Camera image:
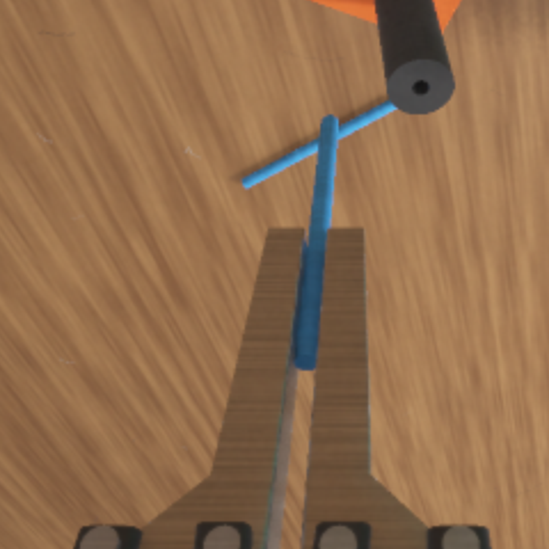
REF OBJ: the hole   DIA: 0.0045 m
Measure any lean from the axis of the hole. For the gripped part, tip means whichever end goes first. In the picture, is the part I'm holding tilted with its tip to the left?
No

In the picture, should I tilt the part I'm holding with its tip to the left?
Yes

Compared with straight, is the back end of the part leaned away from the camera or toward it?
Toward the camera

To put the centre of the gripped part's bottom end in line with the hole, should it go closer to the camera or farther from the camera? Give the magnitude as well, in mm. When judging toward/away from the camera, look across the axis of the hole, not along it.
3.5 mm farther
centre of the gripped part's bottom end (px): (330, 116)
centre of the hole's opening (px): (420, 87)
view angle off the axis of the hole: 37 degrees
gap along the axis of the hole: 11.5 mm
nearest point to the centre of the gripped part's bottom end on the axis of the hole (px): (426, 116)
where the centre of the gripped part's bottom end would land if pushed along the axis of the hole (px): (329, 87)
